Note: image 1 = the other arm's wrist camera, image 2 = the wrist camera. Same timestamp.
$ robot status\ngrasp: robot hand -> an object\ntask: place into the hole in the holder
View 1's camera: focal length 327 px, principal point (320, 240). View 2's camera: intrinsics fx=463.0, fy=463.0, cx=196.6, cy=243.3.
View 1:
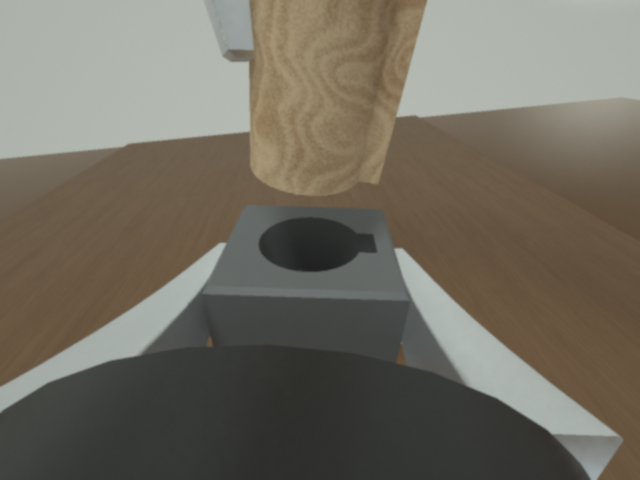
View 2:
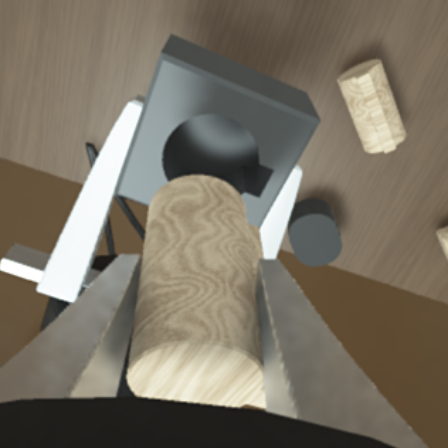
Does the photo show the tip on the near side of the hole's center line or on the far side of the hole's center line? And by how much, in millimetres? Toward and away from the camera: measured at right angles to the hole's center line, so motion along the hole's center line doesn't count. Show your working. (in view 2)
View 2: tip at (197, 214), hole at (210, 162)
View 1: tip at (306, 168), hole at (310, 241)
Let g be the gap along the axis, d the offset away from view 2's camera, and s the offset to the right in view 2
s ≈ -2.9 mm
In view 2 it looks 16.7 mm out along the axis: 0.4 g + 0.92 d + 0.02 s = 16.7
In view 1 it looks 20.8 mm out along the axis: 0.85 g - 0.51 d + 0.14 s = 20.8
Solving: g = 28.5 mm, d = 5.8 mm
Answer: Far side, 5.8 mm
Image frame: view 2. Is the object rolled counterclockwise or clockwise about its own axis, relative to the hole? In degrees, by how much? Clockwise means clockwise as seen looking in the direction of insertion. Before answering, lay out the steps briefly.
Across its tip, its midline runs from (146, 196) to (245, 231)
Matched to the hole, that would run from (145, 198) to (246, 229)
So it's rolled about 3° clockwise
Answer: Clockwise, 3°
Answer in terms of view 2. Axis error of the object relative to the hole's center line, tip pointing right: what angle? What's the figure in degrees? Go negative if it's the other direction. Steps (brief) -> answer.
Tip at (197, 214)
50 mm back along its center line: (196, 345)
If it were straight, that would be at (185, 323)
The difference has a component of 12.5 px right
At about 4.26 px/mm, that's 12.5 / 4.26 = 2.9 mm
Its rear end leans asin(2.9 / 50) = 3° that way, so its tip points left
Answer: -3
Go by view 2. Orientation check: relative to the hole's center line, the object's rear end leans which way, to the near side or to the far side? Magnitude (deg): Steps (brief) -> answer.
Tip at (197, 214)
50 mm back along its center line: (196, 345)
If it were straight, that would be at (185, 323)
The difference has a component of 23.6 px to the far side
At about 3.08 px/mm, that's 23.6 / 3.08 = 7.7 mm
Its rear end leans asin(7.7 / 50) = 9° that way, so its tip points to the near side
Answer: Far side, 9°
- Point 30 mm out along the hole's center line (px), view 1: (310, 156)
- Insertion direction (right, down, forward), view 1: [-0.02, 0.85, 0.53]
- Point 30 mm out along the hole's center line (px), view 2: (207, 201)
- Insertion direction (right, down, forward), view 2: [0.05, -0.55, 0.83]
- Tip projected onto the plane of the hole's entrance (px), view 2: (201, 176)
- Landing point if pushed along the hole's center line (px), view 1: (306, 251)
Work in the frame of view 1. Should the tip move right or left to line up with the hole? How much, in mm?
Right, 1.3 mm
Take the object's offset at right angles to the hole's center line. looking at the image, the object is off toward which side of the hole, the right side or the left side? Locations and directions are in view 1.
the left side
